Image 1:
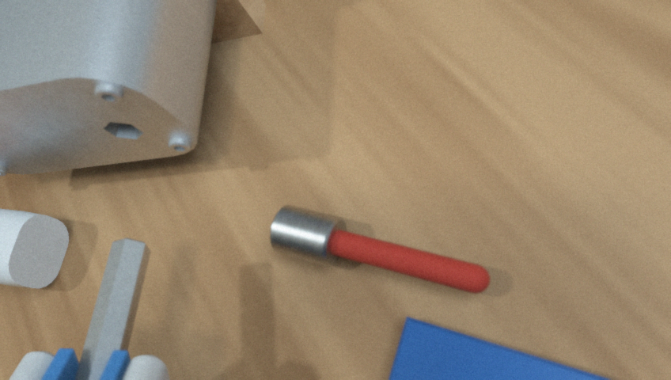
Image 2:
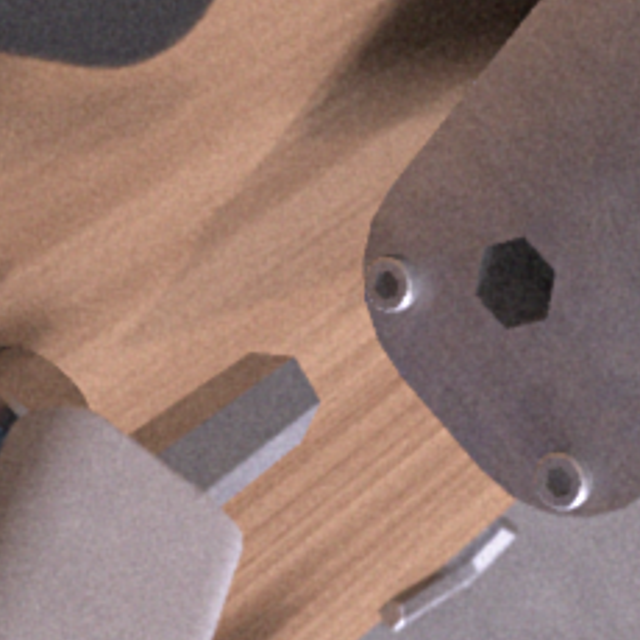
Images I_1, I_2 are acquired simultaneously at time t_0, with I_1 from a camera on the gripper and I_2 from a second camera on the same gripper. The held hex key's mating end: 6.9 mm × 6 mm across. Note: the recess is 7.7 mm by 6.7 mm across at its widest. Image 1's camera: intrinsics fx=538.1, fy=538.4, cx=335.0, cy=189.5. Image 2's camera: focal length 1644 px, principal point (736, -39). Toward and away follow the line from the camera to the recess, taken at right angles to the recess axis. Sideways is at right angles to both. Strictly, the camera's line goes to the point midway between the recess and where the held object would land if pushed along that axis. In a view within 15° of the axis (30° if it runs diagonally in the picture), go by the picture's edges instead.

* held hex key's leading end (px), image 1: (132, 244)
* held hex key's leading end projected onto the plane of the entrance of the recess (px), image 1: (152, 131)
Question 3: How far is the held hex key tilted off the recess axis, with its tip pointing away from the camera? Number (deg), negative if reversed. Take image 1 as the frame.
+8
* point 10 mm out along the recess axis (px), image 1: (114, 177)
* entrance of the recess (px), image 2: (514, 283)
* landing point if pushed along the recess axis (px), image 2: (460, 314)
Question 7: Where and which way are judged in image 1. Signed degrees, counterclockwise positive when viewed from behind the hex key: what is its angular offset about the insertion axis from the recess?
-19
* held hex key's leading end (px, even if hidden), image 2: (279, 394)
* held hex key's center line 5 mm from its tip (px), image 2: (236, 425)
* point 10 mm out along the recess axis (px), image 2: (447, 312)
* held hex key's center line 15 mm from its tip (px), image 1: (111, 325)
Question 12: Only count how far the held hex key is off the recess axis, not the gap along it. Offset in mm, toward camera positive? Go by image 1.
2 mm
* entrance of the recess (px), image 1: (123, 130)
